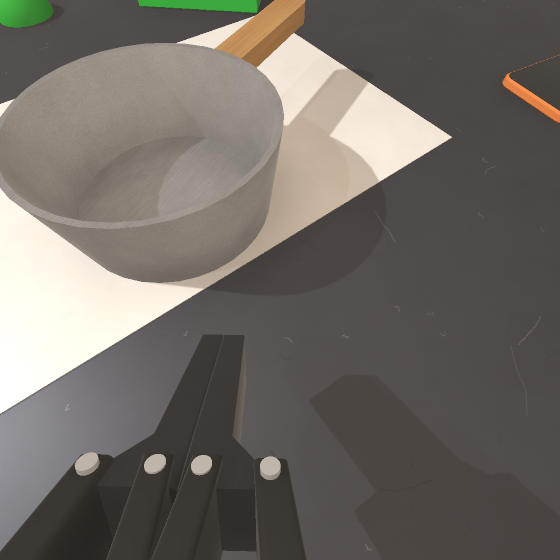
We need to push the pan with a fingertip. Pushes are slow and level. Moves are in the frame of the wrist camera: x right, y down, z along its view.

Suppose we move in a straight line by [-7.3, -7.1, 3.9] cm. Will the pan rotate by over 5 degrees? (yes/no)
yes

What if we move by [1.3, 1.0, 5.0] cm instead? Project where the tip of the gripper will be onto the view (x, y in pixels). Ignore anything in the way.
[264, 354]

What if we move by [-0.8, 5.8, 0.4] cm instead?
[208, 498]

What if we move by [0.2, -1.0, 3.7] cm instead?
[241, 321]

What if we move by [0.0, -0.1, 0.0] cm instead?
[225, 356]
